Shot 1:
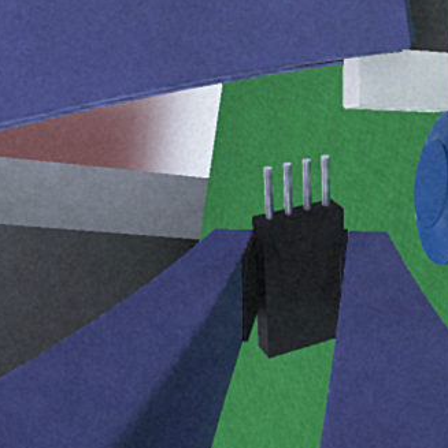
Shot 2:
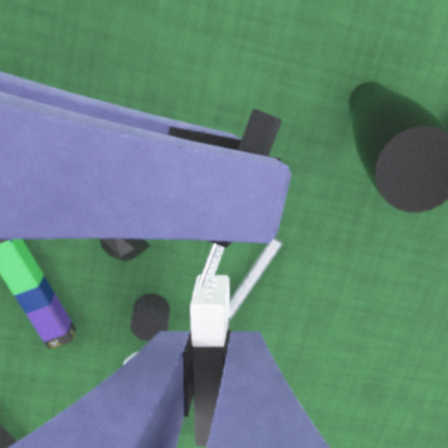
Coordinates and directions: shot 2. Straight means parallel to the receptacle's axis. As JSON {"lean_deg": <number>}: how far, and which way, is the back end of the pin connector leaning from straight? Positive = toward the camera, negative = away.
{"lean_deg": -8}
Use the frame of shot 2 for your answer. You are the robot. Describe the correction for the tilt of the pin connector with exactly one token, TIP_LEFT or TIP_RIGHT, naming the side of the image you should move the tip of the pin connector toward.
TIP_RIGHT
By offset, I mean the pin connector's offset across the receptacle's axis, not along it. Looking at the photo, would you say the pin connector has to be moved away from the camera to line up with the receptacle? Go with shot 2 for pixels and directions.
Yes
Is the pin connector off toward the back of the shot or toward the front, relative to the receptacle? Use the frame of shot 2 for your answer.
Toward the front
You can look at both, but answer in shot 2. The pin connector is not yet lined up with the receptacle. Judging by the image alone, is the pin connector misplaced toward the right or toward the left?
Toward the left
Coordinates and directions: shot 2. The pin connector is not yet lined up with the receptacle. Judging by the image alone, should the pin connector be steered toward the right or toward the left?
Toward the right
